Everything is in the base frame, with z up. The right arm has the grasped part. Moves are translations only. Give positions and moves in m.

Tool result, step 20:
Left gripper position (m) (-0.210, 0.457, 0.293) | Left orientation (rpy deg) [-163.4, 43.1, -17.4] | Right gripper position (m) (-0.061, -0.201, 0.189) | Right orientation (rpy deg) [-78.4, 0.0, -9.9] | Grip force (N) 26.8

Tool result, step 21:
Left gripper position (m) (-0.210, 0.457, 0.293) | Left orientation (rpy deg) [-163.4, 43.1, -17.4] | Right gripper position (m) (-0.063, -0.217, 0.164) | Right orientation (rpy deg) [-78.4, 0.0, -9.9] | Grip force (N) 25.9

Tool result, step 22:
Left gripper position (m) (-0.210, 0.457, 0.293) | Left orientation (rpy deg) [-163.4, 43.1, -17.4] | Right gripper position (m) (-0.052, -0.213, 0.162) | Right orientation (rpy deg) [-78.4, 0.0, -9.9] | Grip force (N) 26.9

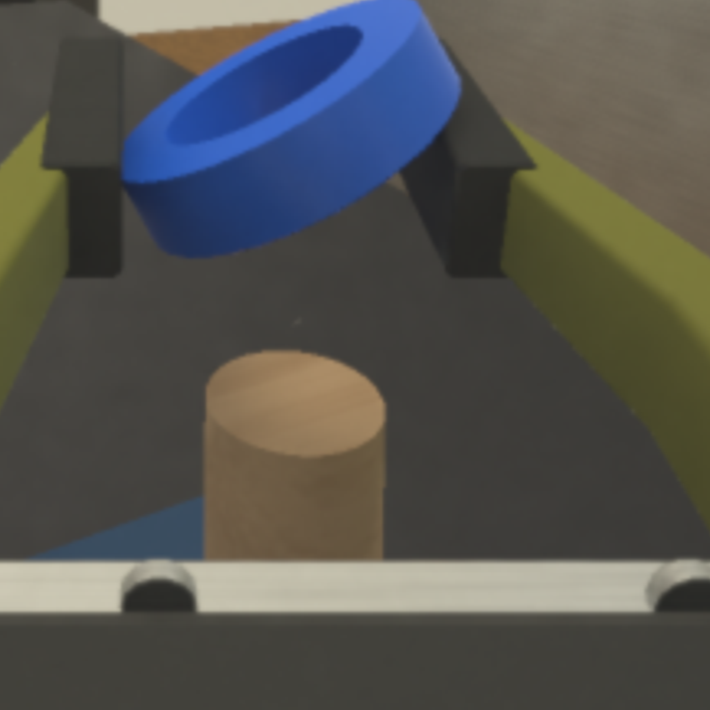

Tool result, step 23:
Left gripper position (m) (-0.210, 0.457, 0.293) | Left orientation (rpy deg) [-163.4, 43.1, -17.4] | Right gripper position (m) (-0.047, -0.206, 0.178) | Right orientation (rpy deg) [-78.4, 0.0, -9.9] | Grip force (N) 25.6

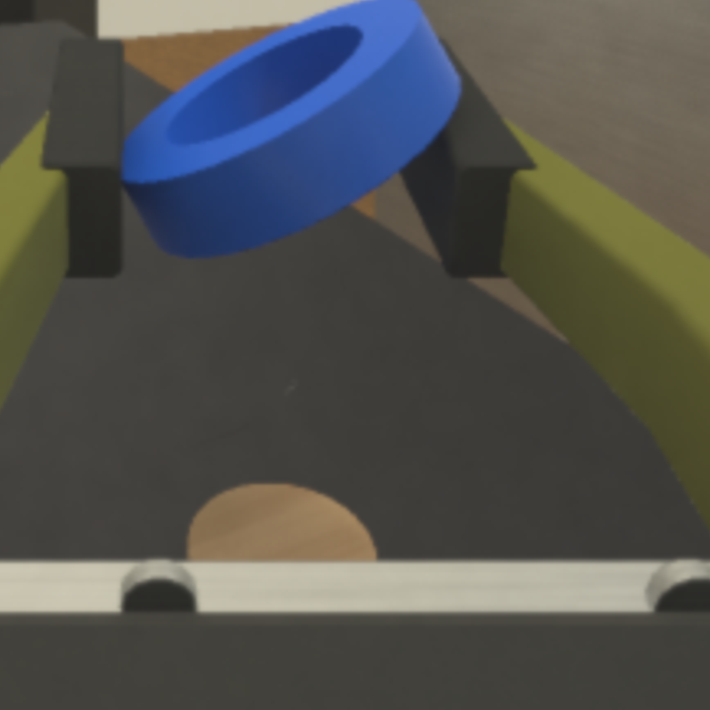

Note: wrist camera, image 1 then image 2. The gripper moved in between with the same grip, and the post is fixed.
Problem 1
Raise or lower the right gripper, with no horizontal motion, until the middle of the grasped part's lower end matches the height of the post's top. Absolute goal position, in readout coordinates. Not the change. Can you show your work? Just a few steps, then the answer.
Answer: Now at (-0.047, -0.206, 0.178)
Move by (0.000, 0.000, -0.053)
x: -0.047 + 0.000 = -0.047
y: -0.206 + 0.000 = -0.206
z: 0.178 - 0.053 = 0.125
Answer: (-0.047, -0.206, 0.125)
